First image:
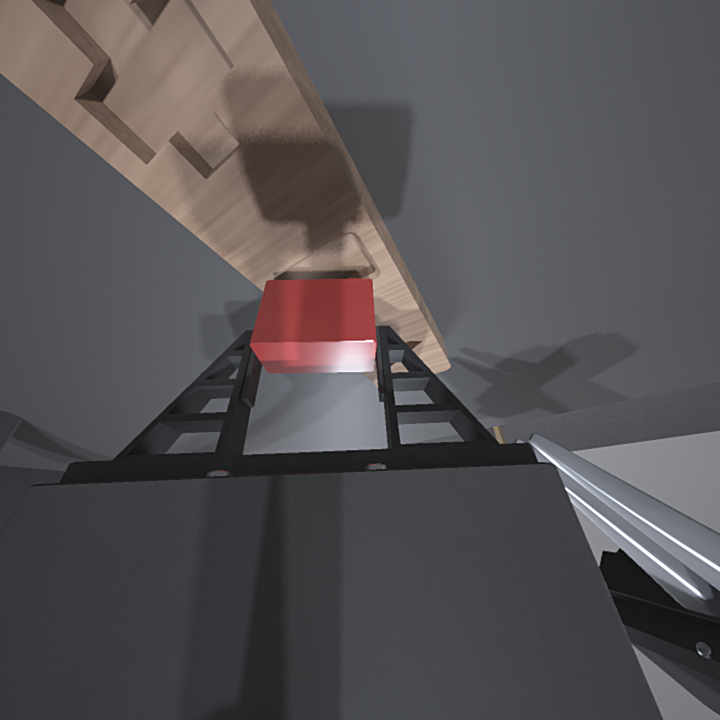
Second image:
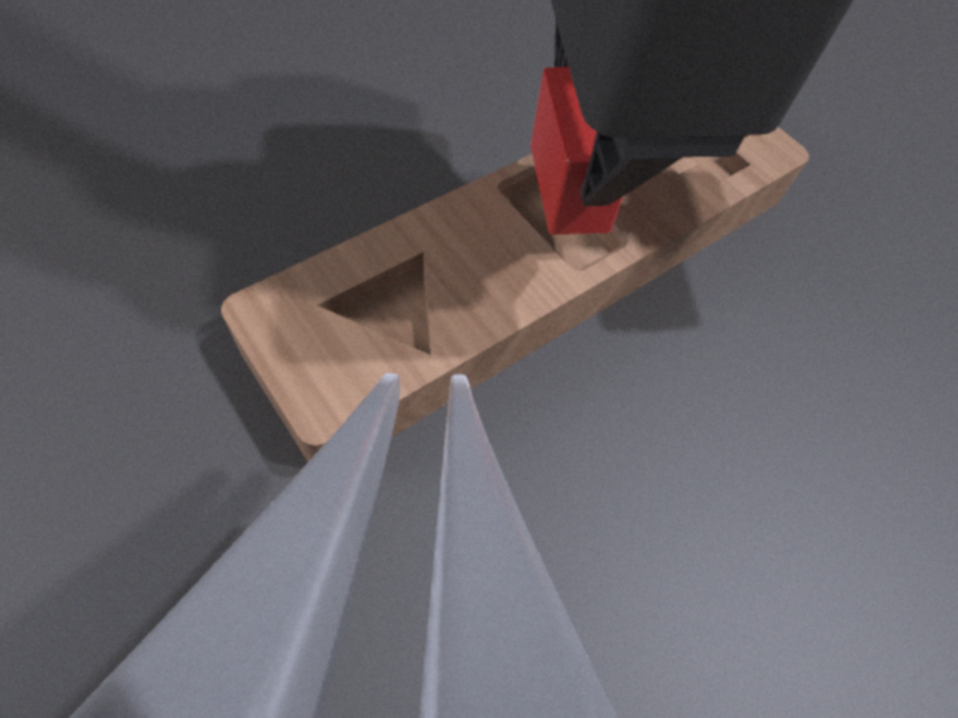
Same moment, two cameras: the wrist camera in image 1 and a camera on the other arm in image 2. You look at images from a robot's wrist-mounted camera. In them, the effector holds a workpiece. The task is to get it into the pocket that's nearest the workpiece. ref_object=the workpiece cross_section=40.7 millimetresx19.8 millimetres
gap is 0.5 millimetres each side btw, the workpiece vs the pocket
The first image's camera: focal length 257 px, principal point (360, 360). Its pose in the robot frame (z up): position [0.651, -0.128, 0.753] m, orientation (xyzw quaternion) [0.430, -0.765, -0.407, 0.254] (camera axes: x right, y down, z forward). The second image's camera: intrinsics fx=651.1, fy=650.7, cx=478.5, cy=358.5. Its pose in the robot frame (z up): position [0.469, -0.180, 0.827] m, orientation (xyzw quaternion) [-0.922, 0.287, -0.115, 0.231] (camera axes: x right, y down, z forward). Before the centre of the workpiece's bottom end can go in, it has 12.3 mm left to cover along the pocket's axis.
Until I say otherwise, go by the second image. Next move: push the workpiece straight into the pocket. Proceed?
No. Turn the workpiece 29 degrees anticlockwise, as seen from its rear end. Then slide it straight in.
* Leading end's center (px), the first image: (322, 298)
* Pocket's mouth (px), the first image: (323, 278)
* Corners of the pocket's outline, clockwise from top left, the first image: (271, 282), (352, 235), (377, 274), (302, 310)
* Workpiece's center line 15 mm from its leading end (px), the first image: (319, 326)
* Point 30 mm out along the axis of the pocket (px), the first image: (320, 332)
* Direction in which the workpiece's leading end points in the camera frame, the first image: [-0.02, -0.85, 0.53]
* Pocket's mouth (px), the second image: (561, 213)
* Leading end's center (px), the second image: (569, 187)
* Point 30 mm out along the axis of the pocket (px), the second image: (580, 144)
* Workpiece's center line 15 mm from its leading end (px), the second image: (578, 150)
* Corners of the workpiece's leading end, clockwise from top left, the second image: (529, 144), (586, 143), (611, 233), (549, 235)
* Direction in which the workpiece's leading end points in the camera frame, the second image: [-0.06, 0.51, 0.86]
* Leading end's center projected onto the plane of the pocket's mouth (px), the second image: (561, 213)
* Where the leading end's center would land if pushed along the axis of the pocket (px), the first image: (323, 278)
